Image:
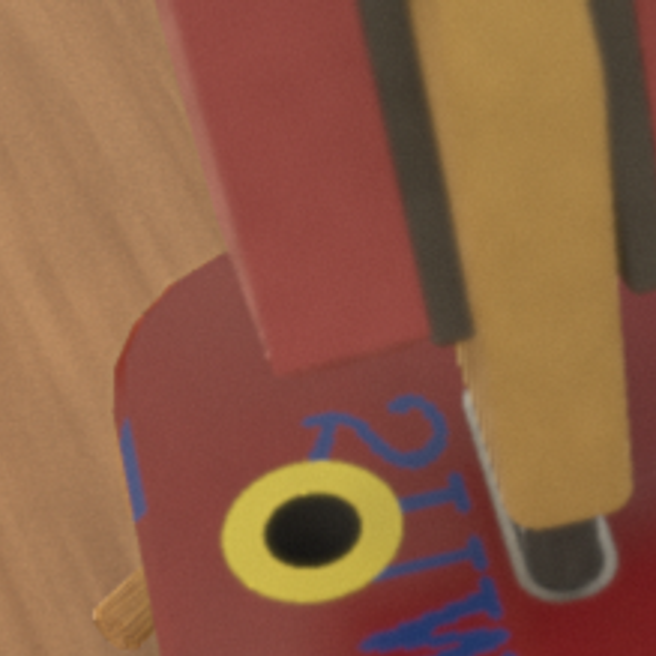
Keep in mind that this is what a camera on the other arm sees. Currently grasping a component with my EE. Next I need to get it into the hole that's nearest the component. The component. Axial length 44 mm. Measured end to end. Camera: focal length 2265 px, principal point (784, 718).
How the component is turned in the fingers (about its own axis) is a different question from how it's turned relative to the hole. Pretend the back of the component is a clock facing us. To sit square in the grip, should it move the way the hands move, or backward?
It should move backward, 3°.
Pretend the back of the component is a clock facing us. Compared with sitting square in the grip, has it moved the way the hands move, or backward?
It has moved the way the hands move, 3°.
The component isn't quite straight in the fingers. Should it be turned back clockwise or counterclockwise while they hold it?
It should be turned back counterclockwise, 3 degrees.
